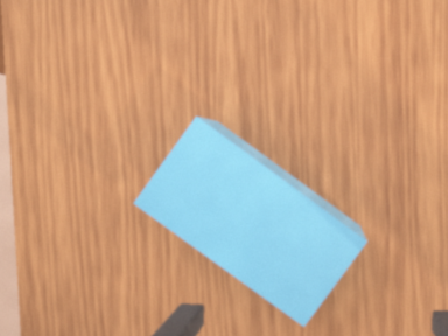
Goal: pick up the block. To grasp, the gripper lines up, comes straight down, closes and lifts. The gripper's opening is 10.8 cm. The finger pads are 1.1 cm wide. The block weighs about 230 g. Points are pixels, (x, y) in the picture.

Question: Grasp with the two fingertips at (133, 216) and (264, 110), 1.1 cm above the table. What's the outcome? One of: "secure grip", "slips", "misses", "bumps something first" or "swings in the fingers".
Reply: secure grip
